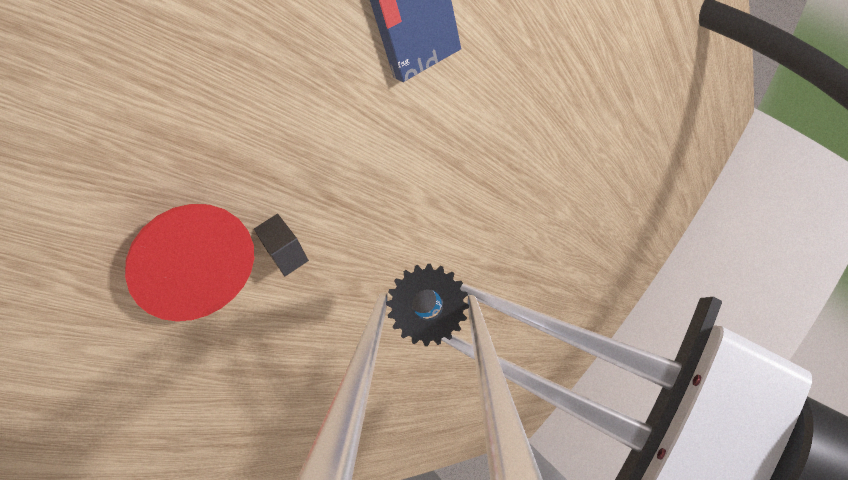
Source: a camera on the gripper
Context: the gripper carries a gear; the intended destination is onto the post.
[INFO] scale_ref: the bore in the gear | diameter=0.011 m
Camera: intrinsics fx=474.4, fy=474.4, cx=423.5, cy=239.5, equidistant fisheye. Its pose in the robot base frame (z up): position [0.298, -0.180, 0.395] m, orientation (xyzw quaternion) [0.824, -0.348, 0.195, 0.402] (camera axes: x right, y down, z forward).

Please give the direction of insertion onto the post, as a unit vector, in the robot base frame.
[0.00, -0.83, -0.56]
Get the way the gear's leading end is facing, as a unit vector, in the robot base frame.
[-0.04, -0.83, -0.56]
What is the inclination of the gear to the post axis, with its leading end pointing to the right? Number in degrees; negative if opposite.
-1
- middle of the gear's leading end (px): (427, 303)
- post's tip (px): (422, 299)
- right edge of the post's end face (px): (436, 299)
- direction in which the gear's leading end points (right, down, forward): [-0.01, 0.09, 1.00]
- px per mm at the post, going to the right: 2.5
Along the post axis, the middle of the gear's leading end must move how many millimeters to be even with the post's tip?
Can't tell exactly when looking along the axis: about 0 to 18 mm. A look from the side would help.
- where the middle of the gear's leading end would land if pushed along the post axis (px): (427, 302)
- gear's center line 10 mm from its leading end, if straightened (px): (427, 305)
